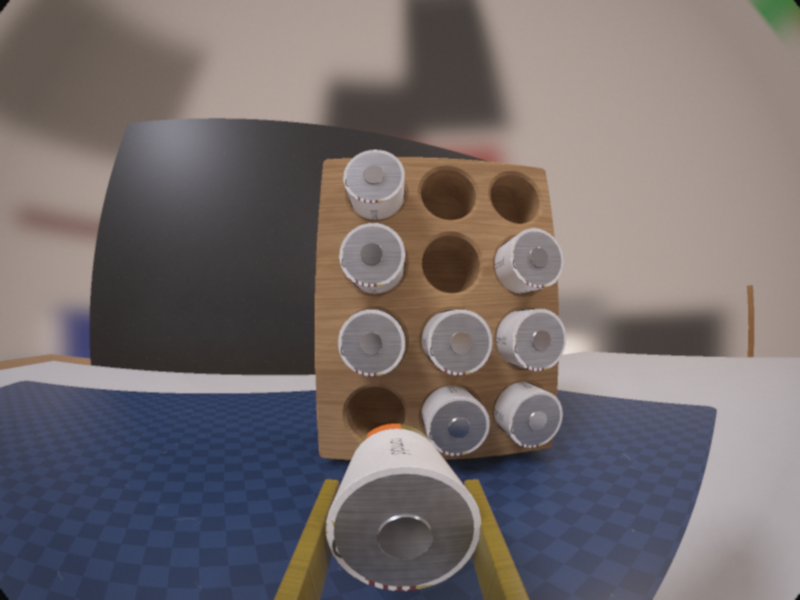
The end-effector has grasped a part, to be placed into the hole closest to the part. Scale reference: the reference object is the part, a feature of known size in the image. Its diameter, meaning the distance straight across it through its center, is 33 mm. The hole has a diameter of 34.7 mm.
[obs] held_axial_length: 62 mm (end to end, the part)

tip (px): (395, 463)
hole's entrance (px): (375, 416)
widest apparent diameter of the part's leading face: 83 px
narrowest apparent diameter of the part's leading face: 76 px
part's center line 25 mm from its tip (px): (397, 483)
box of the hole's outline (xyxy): [345, 387, 405, 443]
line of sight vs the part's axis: 16 degrees
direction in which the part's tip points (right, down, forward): [-0.05, 0.25, 0.97]
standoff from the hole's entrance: 58.4 mm
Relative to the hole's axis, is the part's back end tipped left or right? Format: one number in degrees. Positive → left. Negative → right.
-1
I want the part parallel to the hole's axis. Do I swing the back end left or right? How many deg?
1 degree left
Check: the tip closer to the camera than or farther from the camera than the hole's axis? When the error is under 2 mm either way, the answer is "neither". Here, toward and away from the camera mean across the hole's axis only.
neither
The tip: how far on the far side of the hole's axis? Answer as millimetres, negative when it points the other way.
0.3
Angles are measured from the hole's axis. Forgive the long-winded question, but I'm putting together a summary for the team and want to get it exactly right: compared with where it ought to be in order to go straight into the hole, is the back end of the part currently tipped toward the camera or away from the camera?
Toward
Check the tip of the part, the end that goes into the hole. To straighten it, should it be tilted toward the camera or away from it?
Toward the camera
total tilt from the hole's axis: 11 degrees
